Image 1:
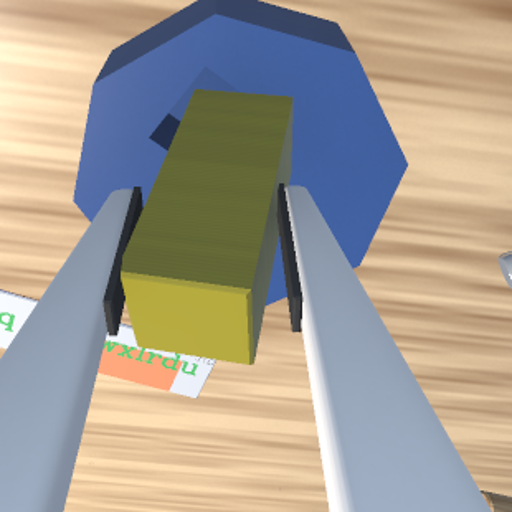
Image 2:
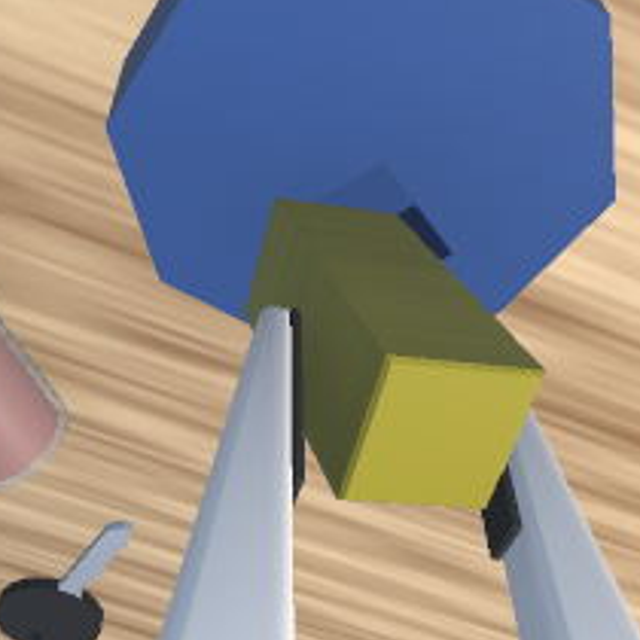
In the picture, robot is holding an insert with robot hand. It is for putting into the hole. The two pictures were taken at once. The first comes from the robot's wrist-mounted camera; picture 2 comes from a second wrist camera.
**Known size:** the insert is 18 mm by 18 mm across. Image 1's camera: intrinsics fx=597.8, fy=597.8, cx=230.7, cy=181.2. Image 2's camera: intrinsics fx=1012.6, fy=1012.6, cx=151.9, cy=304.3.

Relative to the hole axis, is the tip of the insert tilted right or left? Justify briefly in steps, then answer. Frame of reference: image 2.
Tip at x=317, y=262
30 mm back along its center line: x=394, y=372
If it were straight, that would be at x=324, y=410
The difference has a component of 72.6 px right
At about 8.65 px/mm, that's 72.6 / 8.65 = 8.4 mm
Its back end leans asin(8.4 / 30) = 16° that way, so its tip points left
=> left
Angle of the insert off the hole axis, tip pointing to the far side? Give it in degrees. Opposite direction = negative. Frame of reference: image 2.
8
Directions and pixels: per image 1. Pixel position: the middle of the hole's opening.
x=214, y=130
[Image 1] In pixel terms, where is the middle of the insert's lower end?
x=245, y=130
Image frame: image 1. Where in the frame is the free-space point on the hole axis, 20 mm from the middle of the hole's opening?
x=212, y=179
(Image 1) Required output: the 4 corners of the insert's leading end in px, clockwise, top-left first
x=198, y=89, x=290, y=97, x=288, y=168, x=205, y=159
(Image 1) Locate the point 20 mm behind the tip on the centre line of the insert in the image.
x=223, y=204
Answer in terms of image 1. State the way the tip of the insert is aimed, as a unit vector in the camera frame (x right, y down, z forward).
[0.20, -0.67, 0.71]
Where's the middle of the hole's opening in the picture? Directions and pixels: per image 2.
x=361, y=241
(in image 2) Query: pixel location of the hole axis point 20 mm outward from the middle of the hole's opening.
x=370, y=329
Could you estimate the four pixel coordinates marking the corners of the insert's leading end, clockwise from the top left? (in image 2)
x=276, y=200, x=389, y=215, x=355, y=320, x=247, y=308
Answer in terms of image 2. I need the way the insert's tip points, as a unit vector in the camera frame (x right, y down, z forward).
[-0.16, -0.46, 0.87]
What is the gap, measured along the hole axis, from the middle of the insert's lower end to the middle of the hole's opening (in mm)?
4.8
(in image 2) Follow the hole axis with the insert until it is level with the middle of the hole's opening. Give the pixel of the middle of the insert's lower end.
x=316, y=243
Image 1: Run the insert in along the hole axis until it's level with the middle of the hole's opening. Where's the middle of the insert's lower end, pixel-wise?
x=244, y=120
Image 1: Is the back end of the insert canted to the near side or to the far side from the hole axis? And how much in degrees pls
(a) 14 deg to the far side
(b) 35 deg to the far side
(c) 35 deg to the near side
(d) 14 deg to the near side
a
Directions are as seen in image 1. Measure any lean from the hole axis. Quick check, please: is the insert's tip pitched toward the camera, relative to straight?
Yes
